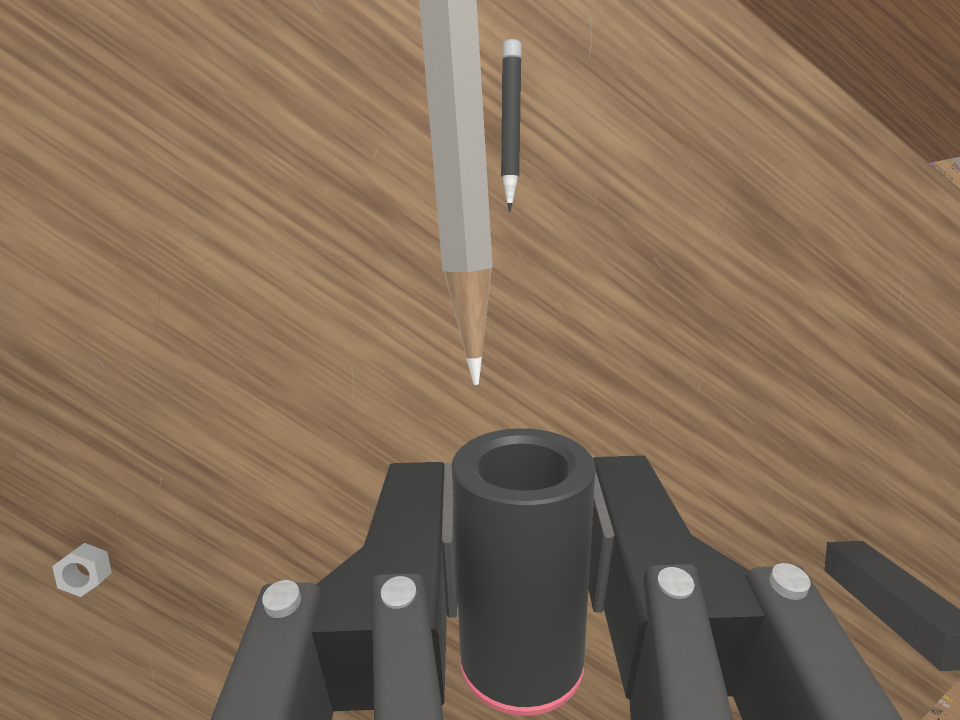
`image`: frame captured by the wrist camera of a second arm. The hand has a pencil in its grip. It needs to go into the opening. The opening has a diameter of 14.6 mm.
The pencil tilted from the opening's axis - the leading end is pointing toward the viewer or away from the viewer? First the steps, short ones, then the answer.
If it were straight, the pencil would be seen about 67° from end-on
It's seen about 70° from end-on
Its rear end leans 70 - 67 = 3° away from the viewer, so its leading end points toward the viewer
Answer: Toward
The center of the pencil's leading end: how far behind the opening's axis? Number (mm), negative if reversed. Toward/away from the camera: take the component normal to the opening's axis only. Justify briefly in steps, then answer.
Leading end at [476, 383], opening at [523, 460]
Gap along the axis ≈ 7.9 mm
Pushed straight in, it lands at [477, 424]
Its miss has a component of 36.3 px away from the viewer
Scale that way ≈ 2.92 px/mm
Offset = 36.3 / 2.92 = 12.4 mm
Answer: +12.4
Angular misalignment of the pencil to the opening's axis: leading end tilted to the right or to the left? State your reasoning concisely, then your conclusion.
Leading end at [476, 383]
50 mm back along its center line: [452, 65]
If it were straight, that would be at [467, 61]
The difference has a component of 16.3 px to the left
At about 6.89 px/mm, that's 16.3 / 6.89 = 2.4 mm
Its rear end leans asin(2.4 / 50) = 3° that way, so its leading end points to the right
Answer: Right
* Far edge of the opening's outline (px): [521, 438]
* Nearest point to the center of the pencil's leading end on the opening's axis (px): [523, 415]
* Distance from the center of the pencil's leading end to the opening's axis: 14.6 mm
